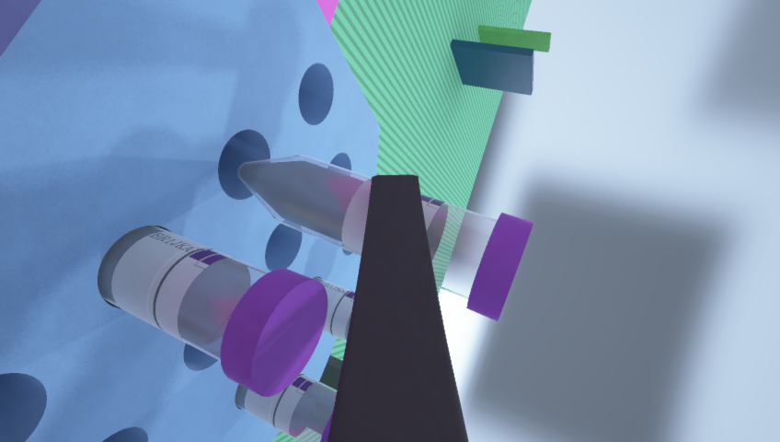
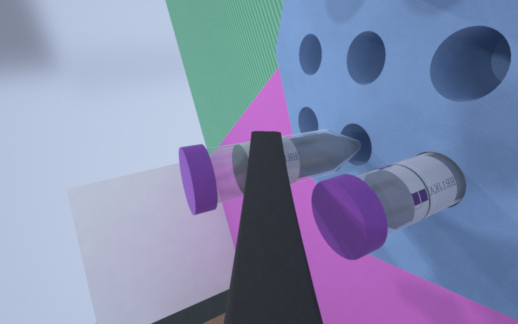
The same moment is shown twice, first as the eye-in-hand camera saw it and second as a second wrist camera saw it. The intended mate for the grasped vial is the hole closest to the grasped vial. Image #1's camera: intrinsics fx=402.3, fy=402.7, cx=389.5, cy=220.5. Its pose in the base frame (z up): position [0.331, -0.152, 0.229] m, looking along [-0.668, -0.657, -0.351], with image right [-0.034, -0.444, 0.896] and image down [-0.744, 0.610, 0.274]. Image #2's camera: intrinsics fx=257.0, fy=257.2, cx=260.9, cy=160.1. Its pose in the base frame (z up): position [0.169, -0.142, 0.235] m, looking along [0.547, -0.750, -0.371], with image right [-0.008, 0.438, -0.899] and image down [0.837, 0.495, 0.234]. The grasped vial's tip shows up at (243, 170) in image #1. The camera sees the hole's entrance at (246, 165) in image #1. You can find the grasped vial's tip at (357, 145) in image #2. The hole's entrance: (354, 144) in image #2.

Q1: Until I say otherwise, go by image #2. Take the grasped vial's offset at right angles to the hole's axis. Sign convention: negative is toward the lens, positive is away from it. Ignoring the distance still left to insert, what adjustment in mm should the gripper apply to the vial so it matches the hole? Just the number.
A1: 2
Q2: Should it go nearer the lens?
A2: No
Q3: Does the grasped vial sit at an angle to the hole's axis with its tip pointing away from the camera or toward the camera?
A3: Away
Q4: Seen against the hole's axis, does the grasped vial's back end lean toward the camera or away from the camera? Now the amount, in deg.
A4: Toward, 3°
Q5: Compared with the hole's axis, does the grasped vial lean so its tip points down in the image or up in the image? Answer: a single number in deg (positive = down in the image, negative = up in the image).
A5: 3
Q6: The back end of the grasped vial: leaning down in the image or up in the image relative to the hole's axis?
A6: Up
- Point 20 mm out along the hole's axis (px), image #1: (289, 178)
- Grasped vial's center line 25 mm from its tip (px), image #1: (298, 191)
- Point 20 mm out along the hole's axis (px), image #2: (328, 152)
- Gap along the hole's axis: 0 mm
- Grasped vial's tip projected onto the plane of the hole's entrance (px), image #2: (357, 145)
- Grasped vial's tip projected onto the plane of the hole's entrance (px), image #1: (242, 170)
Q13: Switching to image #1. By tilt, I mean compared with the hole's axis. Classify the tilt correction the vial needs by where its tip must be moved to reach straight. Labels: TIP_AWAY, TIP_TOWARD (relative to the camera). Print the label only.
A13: TIP_AWAY
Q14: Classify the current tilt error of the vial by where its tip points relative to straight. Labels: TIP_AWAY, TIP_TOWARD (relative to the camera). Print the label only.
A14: TIP_TOWARD
